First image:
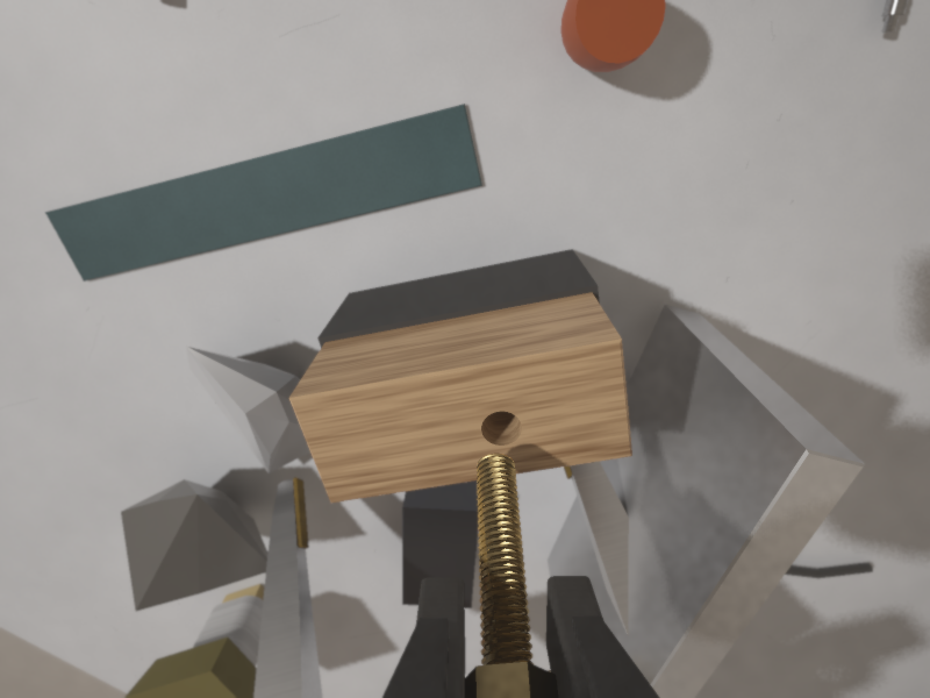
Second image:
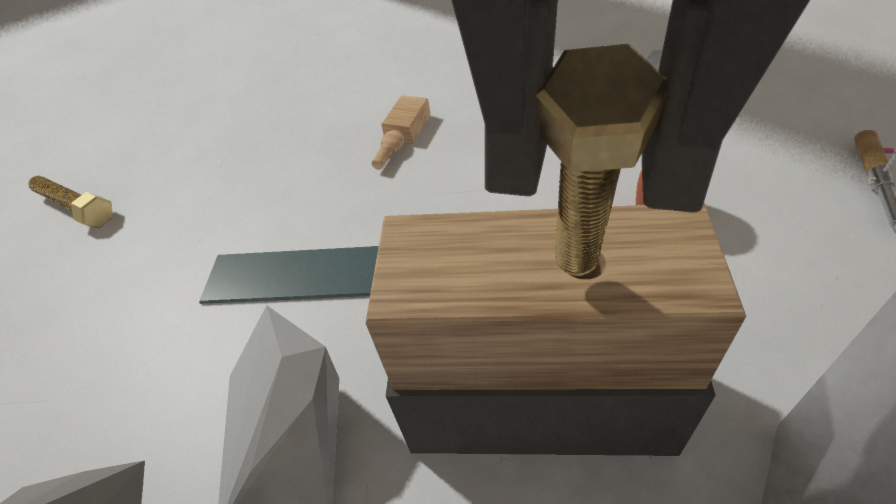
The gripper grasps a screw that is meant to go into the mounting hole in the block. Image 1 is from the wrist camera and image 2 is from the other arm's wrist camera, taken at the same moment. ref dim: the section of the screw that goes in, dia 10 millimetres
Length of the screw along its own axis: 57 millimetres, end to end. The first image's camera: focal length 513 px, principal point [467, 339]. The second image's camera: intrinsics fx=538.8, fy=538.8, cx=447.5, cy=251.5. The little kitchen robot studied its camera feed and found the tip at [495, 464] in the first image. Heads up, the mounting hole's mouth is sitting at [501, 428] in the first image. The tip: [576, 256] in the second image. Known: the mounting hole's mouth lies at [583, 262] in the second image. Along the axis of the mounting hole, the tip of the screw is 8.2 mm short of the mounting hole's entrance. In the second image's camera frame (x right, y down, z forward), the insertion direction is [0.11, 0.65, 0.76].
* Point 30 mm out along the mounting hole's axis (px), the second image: [595, 169]
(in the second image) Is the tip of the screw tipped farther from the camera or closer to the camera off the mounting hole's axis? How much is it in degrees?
15° farther
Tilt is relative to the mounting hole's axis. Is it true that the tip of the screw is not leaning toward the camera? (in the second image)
Yes
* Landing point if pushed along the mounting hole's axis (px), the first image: [494, 445]
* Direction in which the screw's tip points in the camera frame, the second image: [0.15, 0.42, 0.90]
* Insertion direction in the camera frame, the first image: [0.02, -0.41, 0.91]
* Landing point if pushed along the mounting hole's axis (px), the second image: [574, 278]
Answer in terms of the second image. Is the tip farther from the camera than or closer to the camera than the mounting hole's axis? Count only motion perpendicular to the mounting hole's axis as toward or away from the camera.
Closer
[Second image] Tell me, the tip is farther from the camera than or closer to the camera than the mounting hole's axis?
Closer
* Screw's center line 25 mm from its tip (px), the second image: [585, 201]
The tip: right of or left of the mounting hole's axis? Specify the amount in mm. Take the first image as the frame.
2.1 mm left
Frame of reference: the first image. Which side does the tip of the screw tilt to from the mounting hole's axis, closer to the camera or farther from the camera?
Closer
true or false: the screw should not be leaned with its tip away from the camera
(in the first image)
false
